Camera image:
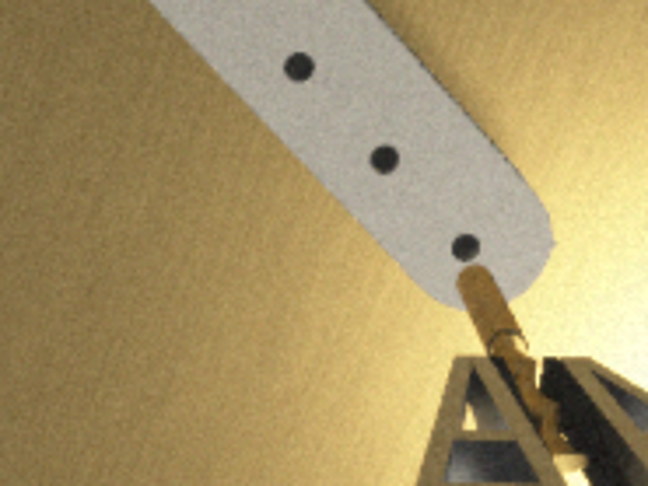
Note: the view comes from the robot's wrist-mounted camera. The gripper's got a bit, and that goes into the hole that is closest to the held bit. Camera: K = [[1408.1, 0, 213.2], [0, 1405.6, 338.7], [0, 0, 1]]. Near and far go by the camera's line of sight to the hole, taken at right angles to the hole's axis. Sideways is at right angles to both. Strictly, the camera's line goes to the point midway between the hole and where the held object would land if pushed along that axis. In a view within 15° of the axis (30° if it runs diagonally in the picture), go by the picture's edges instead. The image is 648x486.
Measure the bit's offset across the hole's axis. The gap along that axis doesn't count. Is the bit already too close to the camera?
Yes
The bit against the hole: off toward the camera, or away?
toward the camera
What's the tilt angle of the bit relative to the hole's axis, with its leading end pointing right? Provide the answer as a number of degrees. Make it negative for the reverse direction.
0
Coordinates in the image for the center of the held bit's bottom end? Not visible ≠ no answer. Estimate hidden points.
[474, 280]
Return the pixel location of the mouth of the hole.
[384, 159]
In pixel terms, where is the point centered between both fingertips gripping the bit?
[520, 371]
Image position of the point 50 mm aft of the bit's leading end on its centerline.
[551, 438]
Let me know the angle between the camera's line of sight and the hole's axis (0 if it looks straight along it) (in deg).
16°
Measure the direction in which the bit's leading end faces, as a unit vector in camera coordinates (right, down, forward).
[0.01, -0.38, 0.93]
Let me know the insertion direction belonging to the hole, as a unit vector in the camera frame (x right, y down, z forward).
[0.01, -0.38, 0.93]
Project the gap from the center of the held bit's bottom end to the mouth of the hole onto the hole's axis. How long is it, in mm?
78.2 mm
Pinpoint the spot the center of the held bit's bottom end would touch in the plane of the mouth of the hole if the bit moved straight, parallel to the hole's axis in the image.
[406, 143]
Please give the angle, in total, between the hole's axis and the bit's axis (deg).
0°
